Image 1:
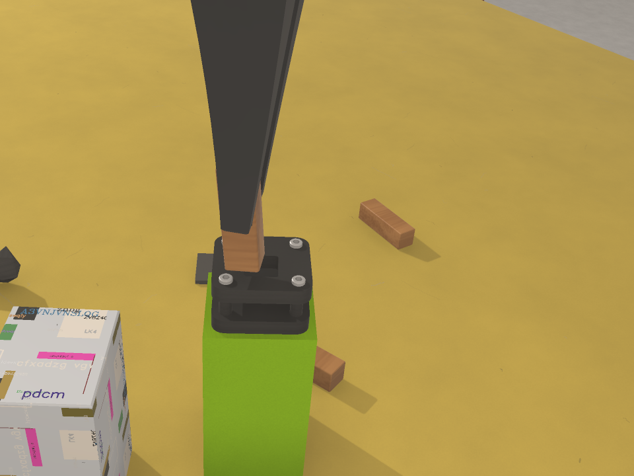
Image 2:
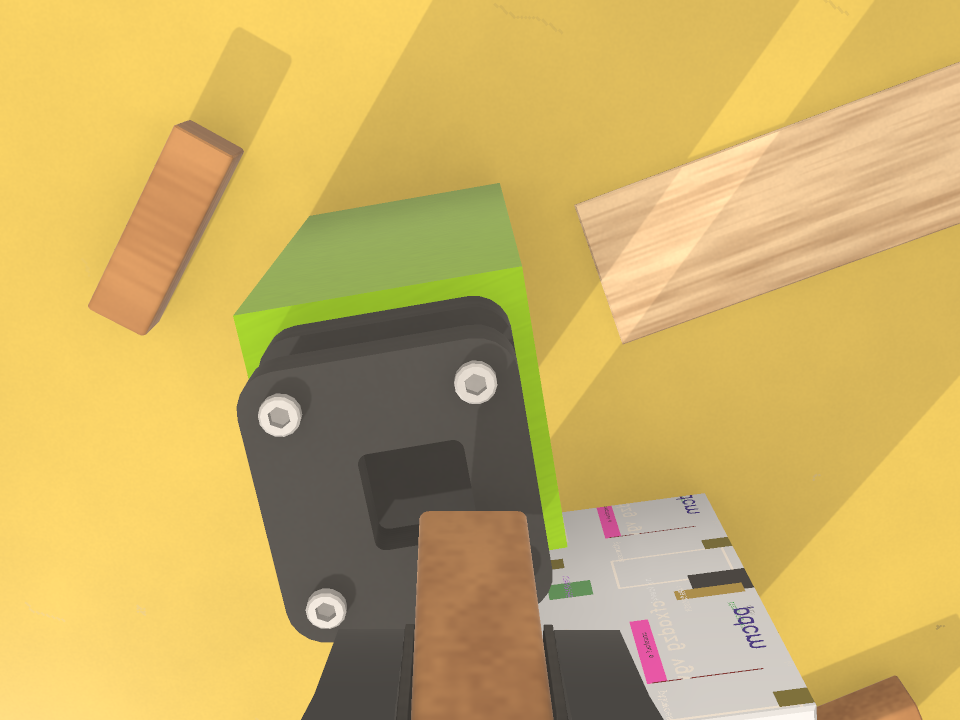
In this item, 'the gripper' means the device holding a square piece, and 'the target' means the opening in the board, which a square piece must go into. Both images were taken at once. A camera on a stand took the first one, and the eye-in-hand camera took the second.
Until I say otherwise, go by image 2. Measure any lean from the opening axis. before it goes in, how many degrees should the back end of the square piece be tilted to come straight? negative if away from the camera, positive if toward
+5.0°

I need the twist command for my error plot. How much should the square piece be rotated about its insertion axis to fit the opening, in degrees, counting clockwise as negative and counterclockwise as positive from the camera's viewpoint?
10.5°

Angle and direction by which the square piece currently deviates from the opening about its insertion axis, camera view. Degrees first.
10.5° clockwise

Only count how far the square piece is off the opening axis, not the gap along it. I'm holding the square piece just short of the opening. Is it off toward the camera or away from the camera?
It's off away from the camera.

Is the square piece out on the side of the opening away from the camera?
Yes

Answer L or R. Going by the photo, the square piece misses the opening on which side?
R
